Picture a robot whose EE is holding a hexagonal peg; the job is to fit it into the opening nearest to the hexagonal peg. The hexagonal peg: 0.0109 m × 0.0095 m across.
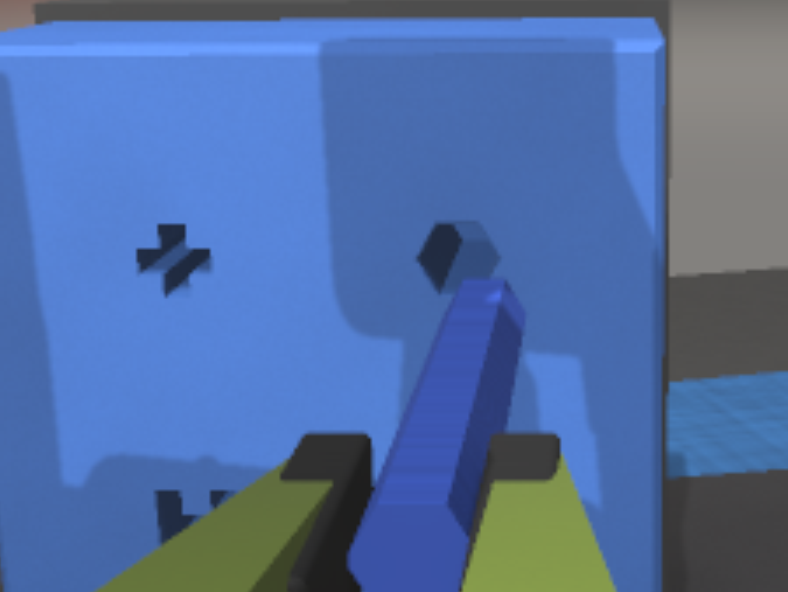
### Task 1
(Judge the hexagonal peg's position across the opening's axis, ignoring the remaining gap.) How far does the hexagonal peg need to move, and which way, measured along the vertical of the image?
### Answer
6 mm toward the top
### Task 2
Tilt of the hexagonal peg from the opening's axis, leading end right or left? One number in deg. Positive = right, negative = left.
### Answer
-0.3
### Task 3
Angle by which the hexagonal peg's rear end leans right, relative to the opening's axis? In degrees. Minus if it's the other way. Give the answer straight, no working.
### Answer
0.3
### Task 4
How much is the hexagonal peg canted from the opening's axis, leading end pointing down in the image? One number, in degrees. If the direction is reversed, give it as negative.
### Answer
1.0
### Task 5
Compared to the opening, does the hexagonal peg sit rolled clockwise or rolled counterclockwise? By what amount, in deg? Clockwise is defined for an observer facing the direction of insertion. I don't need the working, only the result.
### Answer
Clockwise, 0.4°
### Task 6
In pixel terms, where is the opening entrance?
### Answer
(458, 260)
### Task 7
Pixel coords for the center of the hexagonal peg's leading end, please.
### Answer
(485, 314)
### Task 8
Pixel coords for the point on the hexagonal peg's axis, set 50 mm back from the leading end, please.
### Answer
(455, 418)
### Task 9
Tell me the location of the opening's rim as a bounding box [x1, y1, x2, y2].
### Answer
[419, 223, 498, 295]
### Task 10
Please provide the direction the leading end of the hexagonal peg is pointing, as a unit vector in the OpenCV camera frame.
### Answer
[0.00, -0.31, 0.95]
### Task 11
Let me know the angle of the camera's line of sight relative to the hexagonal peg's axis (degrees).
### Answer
12.8°
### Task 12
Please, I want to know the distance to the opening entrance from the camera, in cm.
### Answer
22.3 cm
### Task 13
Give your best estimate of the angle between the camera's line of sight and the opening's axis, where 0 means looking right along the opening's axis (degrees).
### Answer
12.4°
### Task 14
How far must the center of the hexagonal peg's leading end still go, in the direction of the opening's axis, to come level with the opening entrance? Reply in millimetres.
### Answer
Hard to tell from nearly end-on: roughly 0 to 23 mm. A side view would help.
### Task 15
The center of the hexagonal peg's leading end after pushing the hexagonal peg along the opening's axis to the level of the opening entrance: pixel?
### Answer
(489, 301)
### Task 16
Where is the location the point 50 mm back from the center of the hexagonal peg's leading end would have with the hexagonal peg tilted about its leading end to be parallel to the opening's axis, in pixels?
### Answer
(453, 426)
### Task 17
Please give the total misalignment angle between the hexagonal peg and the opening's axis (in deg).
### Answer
1.1°
